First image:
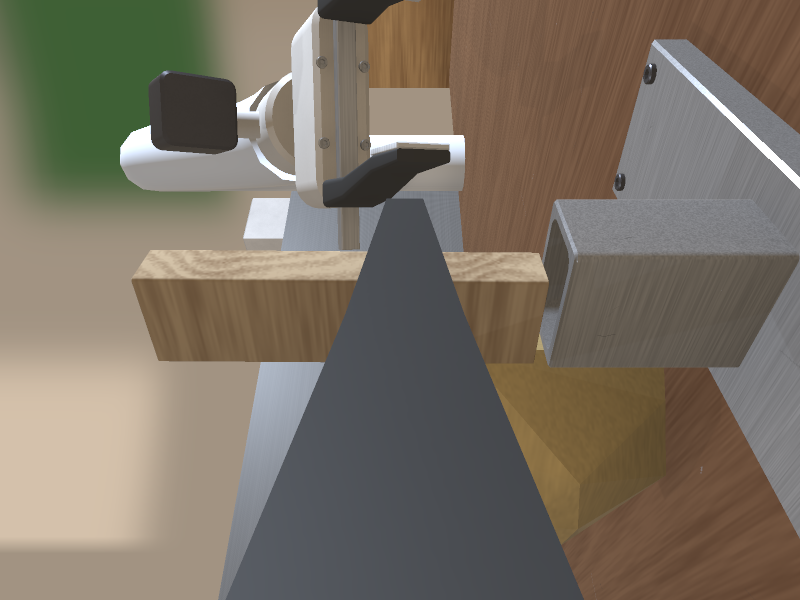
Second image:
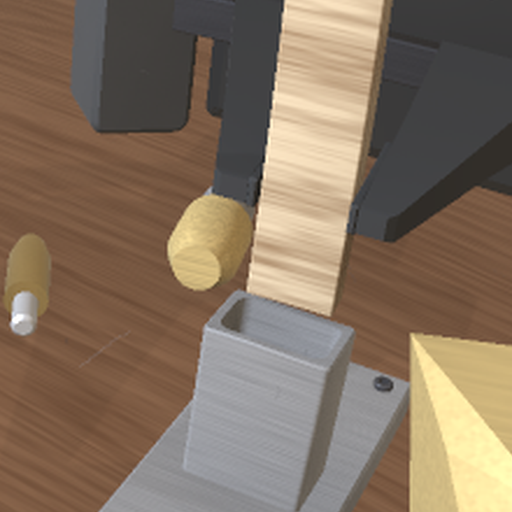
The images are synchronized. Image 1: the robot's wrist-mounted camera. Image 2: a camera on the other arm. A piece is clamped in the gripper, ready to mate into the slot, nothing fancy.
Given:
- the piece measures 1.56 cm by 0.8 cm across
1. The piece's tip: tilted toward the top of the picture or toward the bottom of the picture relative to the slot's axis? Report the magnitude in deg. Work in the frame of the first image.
0 degrees
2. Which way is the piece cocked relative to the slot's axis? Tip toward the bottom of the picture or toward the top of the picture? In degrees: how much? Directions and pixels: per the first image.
0 degrees
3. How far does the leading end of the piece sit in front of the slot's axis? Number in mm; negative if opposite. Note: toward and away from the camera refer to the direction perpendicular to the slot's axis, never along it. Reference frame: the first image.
5
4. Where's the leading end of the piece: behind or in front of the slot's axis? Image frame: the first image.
In front
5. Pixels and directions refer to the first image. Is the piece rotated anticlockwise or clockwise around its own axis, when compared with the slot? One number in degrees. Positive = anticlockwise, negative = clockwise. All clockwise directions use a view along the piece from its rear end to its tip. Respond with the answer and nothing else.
4
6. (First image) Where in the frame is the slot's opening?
(551, 285)
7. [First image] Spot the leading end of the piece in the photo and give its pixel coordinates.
(536, 309)
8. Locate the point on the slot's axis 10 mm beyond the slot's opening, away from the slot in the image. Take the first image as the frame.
(488, 285)
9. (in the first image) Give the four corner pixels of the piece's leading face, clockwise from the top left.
(538, 251), (549, 282), (533, 365), (524, 331)
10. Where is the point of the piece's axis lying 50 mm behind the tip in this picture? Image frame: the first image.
(205, 306)
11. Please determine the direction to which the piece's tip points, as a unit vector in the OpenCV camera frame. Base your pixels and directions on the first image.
[1.00, 0.01, 0.01]
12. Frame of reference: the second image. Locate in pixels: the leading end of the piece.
(294, 294)
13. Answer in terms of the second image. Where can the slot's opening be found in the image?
(281, 327)
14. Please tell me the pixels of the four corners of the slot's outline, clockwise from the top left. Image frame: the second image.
(242, 295), (345, 329), (323, 362), (216, 325)
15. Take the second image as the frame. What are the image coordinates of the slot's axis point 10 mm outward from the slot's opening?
(290, 276)
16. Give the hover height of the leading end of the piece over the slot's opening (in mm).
3 mm
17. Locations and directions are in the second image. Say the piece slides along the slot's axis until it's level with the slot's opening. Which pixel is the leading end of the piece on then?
(291, 311)
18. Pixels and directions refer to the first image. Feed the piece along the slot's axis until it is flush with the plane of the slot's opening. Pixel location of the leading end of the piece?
(559, 309)
